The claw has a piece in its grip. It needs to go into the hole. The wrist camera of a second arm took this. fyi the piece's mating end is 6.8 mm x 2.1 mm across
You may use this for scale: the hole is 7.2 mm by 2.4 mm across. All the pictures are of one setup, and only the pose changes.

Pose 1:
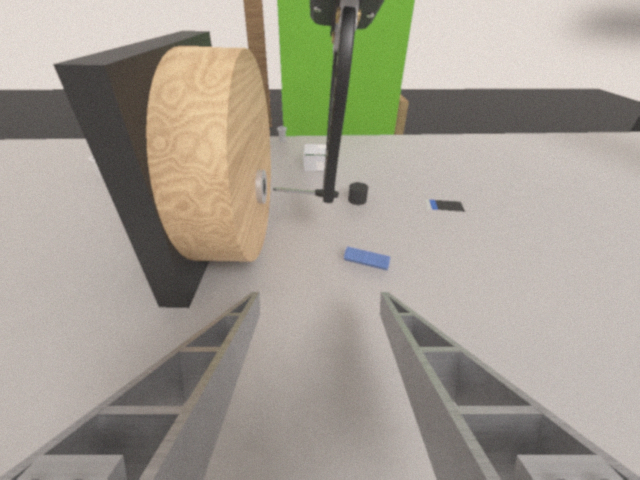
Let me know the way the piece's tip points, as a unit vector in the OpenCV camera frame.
[-1.00, -0.08, -0.05]

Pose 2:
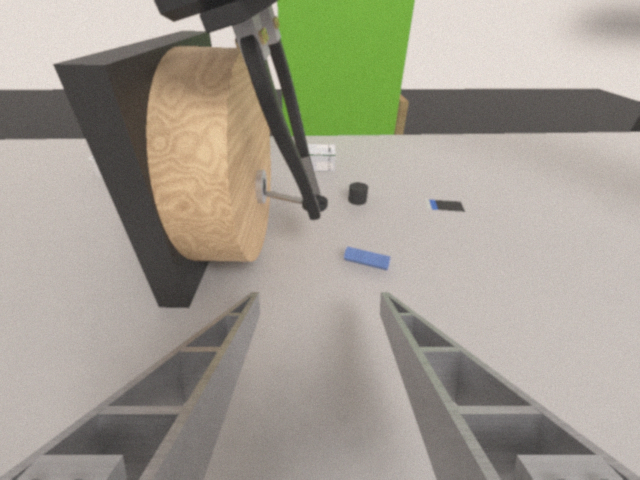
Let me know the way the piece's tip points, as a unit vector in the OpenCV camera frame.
[-0.93, -0.23, 0.28]

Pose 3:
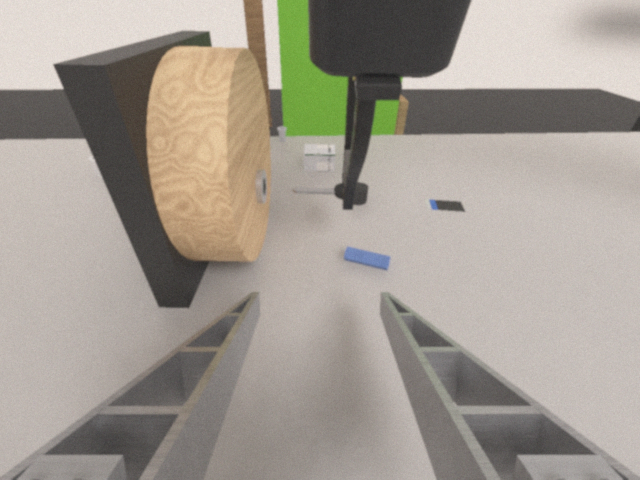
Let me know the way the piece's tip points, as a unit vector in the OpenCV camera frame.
[-1.00, -0.03, -0.01]

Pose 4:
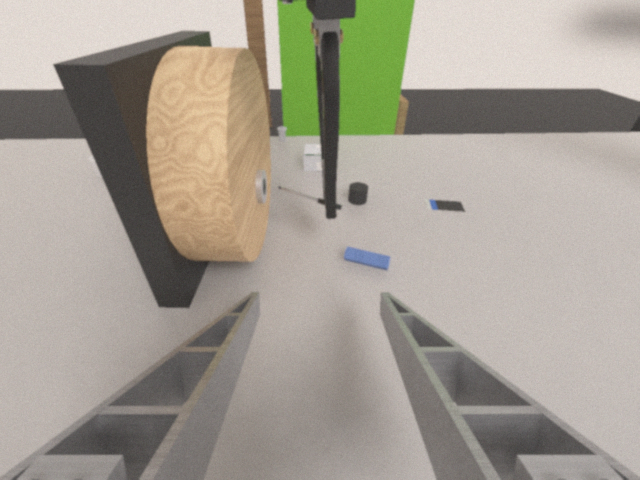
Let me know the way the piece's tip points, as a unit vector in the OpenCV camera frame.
[-0.94, -0.32, 0.08]

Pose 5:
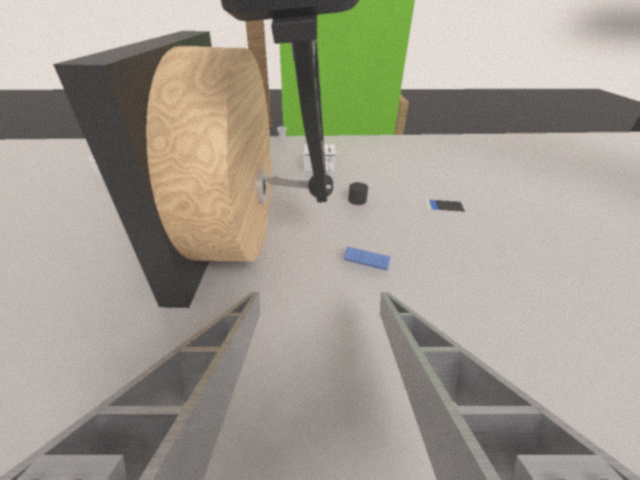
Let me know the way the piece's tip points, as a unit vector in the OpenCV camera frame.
[-0.99, -0.13, 0.05]

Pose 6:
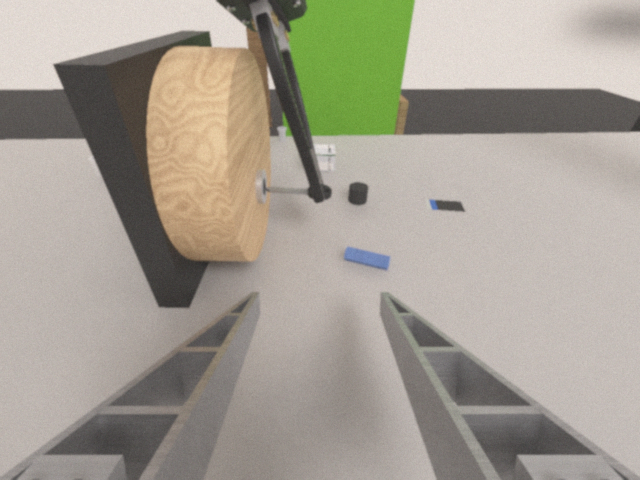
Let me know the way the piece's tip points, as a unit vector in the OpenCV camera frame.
[-1.00, -0.06, -0.01]

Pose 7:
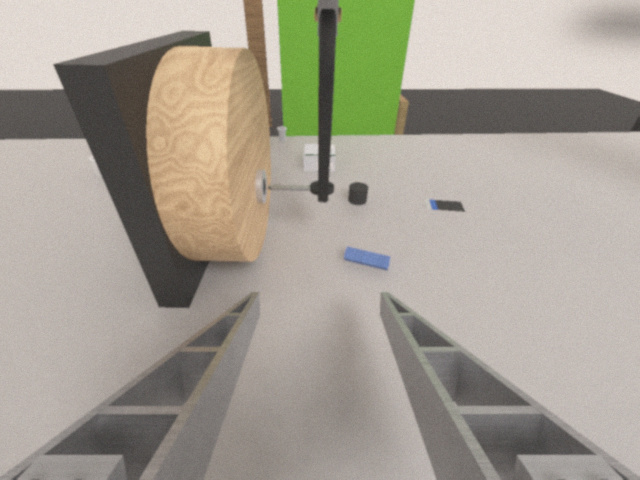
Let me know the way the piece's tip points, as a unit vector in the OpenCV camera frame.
[-1.00, -0.02, 0.00]

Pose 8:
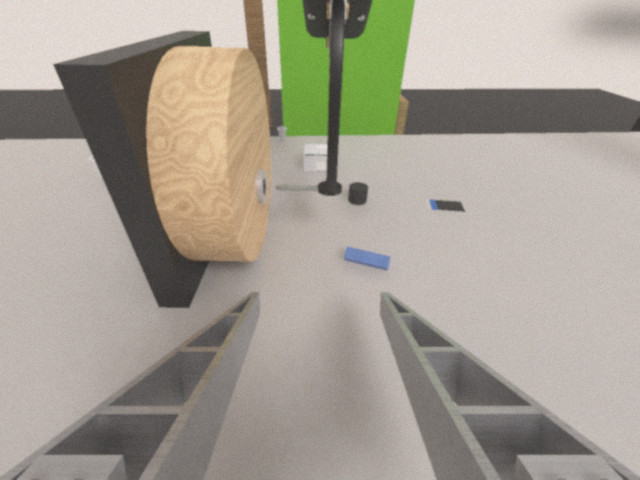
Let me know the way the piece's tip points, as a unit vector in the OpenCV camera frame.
[-1.00, -0.02, 0.00]
